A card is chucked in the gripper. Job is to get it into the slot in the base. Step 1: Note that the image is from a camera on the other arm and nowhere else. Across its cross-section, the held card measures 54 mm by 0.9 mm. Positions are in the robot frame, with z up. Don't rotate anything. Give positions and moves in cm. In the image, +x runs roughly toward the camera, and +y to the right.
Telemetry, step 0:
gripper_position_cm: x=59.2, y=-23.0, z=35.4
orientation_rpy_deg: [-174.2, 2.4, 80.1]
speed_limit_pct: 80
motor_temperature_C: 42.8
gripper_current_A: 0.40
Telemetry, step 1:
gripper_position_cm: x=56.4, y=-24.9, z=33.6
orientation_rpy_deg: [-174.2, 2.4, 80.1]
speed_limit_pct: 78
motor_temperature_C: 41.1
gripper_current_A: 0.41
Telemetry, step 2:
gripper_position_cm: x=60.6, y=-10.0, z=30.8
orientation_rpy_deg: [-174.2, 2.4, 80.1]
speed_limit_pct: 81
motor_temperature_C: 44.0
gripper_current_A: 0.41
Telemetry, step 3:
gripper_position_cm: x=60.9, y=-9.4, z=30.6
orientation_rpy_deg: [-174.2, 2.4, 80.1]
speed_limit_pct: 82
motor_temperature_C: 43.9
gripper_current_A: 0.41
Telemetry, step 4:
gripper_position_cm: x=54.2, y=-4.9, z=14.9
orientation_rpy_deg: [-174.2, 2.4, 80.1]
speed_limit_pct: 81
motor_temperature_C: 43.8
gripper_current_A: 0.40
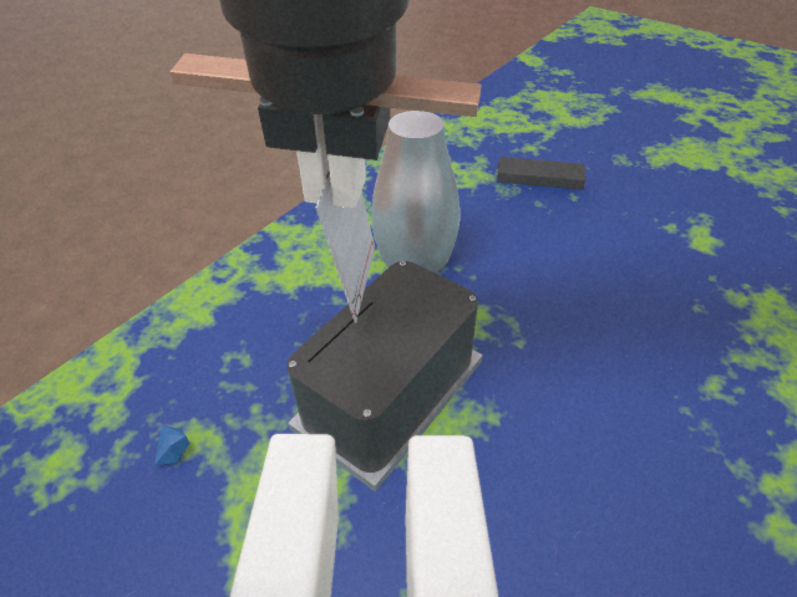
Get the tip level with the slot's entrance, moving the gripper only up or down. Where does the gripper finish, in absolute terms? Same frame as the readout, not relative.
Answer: x=54.2, y=-4.9, z=13.2
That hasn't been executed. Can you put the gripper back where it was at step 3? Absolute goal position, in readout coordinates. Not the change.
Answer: x=60.9, y=-9.4, z=30.6
